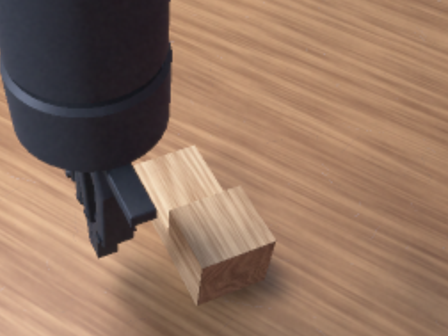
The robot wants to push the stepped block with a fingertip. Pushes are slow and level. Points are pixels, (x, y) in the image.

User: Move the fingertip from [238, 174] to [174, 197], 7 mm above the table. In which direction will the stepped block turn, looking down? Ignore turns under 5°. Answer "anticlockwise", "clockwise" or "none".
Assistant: anticlockwise
